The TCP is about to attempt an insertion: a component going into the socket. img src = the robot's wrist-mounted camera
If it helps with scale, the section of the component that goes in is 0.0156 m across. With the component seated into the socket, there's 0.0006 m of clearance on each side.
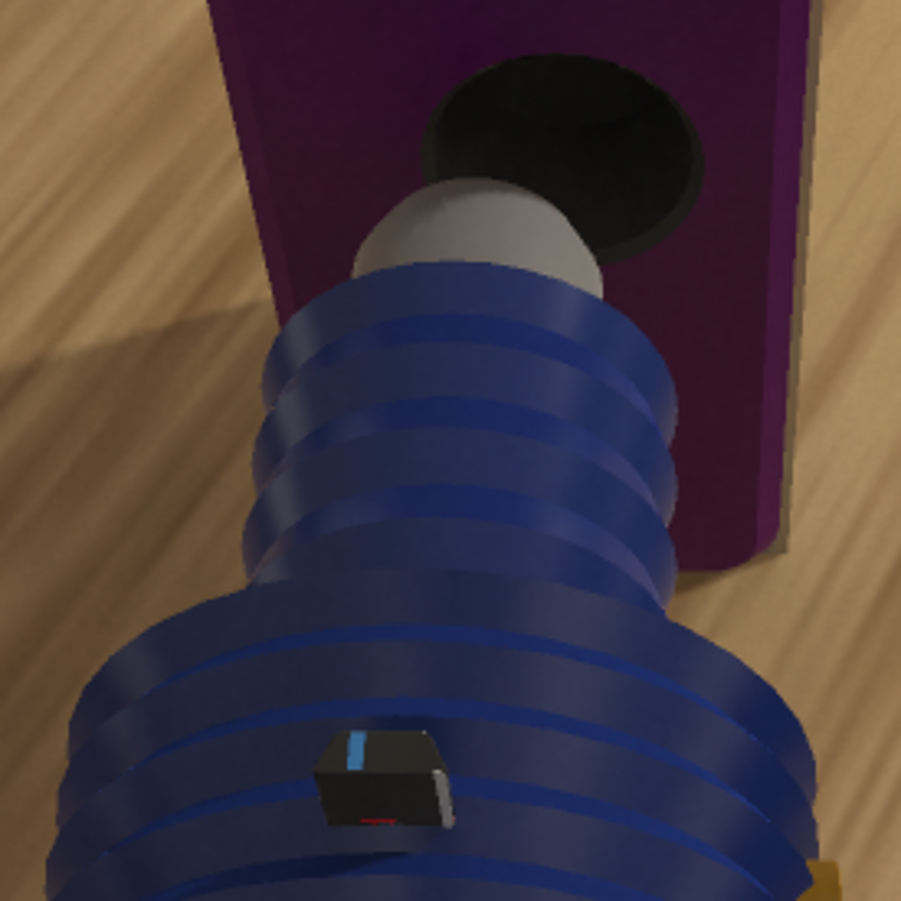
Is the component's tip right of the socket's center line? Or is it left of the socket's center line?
left
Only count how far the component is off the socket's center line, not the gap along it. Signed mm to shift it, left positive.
-5 mm
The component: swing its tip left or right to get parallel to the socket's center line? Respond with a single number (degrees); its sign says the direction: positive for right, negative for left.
0
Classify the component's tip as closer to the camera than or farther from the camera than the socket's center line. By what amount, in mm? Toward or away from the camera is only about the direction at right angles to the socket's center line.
farther, 2 mm
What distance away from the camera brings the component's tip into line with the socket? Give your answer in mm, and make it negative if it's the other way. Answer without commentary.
-2
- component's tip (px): (480, 253)
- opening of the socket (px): (562, 166)
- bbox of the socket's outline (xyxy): [432, 64, 691, 259]
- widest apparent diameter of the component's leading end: 200 px
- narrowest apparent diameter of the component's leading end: 142 px
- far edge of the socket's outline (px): (556, 260)
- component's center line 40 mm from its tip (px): (446, 796)
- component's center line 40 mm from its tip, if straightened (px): (446, 796)
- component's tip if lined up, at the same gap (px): (559, 240)
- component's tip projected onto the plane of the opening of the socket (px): (485, 179)
